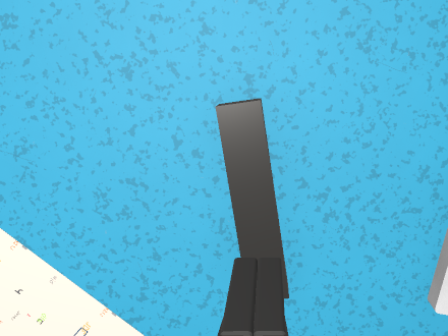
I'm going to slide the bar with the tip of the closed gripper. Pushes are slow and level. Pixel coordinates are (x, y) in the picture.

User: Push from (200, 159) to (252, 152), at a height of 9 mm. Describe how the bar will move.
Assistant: It slides, and turns clockwise by about 20° (seen from above).
